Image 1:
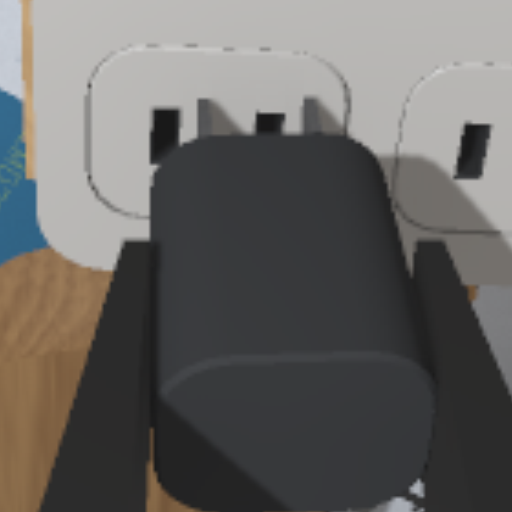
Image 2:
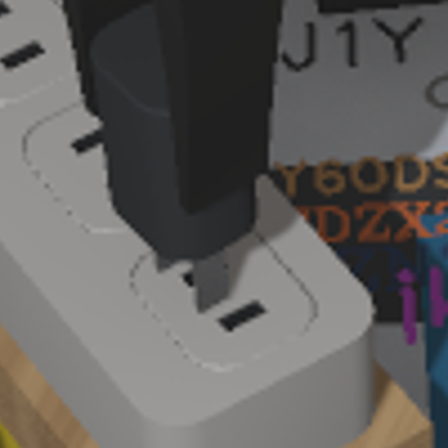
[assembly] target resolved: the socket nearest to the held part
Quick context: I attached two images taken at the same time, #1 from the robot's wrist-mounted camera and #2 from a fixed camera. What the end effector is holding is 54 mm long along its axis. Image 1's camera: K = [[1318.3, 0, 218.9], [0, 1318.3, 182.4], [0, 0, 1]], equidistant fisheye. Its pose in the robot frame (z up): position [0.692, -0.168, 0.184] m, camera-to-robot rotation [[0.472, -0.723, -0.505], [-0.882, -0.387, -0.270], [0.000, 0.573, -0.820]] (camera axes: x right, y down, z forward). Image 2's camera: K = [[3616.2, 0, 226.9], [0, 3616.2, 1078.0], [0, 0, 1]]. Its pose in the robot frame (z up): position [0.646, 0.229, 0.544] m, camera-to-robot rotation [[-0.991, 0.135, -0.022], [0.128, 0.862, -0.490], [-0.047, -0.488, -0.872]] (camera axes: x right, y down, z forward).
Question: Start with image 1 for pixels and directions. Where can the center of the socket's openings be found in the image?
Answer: (216, 139)
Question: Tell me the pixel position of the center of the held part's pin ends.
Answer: (256, 118)
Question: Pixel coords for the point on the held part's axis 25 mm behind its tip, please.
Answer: (271, 243)
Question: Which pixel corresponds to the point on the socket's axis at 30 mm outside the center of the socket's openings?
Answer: (216, 295)
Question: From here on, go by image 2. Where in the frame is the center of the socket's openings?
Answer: (223, 293)
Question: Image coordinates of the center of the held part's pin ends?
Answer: (192, 284)
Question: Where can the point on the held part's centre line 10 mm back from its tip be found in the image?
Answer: (188, 244)
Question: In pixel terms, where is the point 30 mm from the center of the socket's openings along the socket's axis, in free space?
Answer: (214, 175)
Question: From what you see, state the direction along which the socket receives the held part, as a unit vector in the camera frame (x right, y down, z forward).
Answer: [0.05, 0.49, 0.87]
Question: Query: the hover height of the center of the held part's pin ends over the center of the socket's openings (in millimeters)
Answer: 0.4 mm
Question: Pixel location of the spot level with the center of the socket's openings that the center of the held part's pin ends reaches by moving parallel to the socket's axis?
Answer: (192, 285)
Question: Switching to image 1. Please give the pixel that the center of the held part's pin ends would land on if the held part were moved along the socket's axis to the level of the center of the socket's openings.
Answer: (255, 116)
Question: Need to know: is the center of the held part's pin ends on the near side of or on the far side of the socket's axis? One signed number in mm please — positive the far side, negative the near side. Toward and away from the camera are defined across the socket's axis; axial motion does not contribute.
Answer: -3.1
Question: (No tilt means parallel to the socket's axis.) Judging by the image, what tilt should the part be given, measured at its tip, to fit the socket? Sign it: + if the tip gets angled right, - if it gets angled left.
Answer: 2.5°
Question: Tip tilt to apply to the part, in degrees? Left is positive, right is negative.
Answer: -2.5°
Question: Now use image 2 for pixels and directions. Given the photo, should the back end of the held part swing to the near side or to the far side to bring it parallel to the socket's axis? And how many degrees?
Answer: Near side, 2.0°
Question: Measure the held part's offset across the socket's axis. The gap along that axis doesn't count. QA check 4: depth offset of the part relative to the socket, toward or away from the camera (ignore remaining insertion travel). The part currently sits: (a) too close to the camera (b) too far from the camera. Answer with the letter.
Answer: b
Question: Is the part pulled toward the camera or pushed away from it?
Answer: pushed
